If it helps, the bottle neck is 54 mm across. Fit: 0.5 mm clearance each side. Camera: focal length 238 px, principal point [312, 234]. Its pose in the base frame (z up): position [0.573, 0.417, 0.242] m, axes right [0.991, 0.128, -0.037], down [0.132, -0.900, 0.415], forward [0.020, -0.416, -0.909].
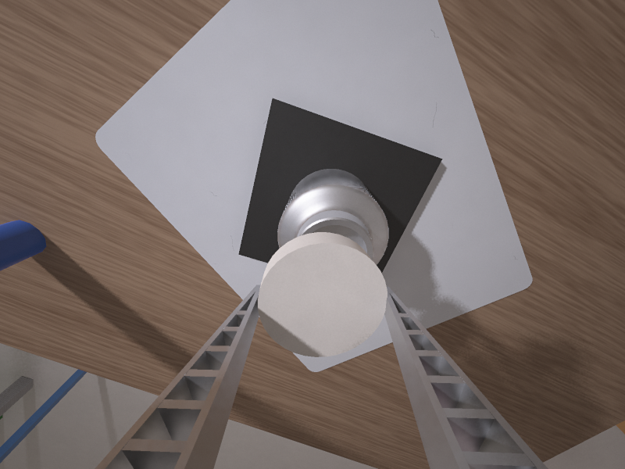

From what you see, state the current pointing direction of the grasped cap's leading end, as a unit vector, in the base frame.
[-0.10, -0.14, -0.99]
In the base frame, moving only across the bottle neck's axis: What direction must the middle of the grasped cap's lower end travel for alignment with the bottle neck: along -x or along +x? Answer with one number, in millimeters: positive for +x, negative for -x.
9.6
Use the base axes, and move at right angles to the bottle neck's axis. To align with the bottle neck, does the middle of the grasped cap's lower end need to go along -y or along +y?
-y
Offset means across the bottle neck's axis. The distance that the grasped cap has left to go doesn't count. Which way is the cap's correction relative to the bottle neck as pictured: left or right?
Right
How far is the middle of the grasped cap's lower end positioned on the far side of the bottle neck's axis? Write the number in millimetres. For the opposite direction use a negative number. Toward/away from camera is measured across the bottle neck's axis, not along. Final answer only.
-5.1
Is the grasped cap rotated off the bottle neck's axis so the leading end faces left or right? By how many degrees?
7 degrees left
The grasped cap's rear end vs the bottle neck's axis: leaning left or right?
right
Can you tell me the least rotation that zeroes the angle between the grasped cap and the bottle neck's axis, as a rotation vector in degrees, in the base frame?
[8, -5, 0]
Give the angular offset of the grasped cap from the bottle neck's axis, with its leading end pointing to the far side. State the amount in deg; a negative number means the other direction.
7
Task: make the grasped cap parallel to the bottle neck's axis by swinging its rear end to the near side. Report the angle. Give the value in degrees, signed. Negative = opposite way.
-7
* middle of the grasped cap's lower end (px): [320, 286]
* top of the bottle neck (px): [333, 255]
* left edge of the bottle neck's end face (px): [295, 256]
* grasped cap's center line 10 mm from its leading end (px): [322, 297]
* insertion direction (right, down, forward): [0.04, -0.41, 0.91]
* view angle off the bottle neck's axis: 30 degrees
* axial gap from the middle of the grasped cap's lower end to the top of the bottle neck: 40.6 mm
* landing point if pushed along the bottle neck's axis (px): [320, 249]
